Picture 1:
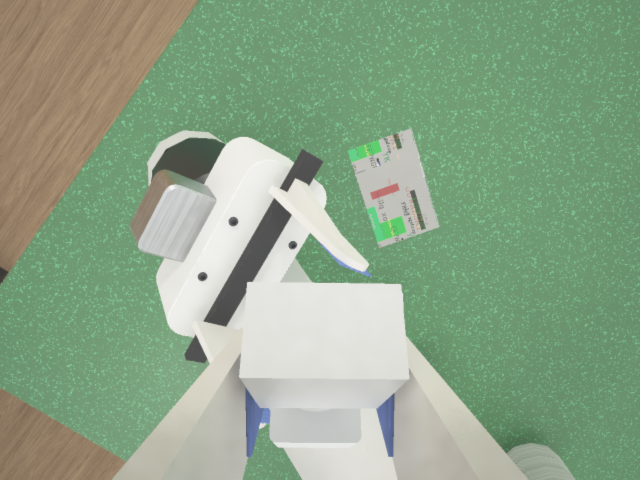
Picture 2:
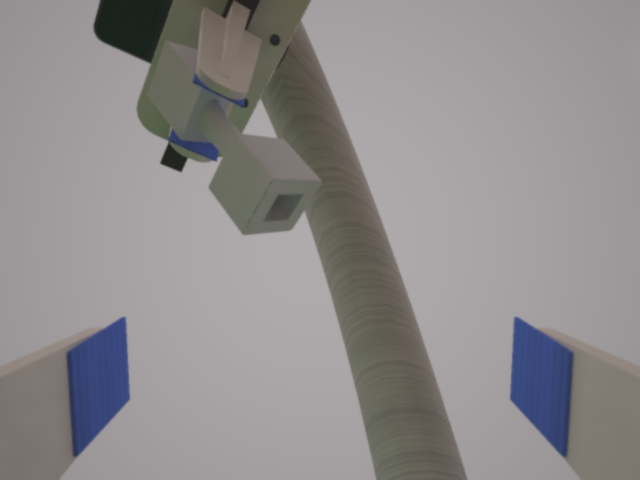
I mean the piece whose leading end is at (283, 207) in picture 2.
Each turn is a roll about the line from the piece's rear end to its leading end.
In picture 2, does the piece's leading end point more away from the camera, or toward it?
toward
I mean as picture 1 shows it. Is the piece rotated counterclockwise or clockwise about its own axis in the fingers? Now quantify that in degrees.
0 deg
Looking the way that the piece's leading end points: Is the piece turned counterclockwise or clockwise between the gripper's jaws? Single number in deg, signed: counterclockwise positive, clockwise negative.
0
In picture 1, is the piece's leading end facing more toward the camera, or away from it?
away
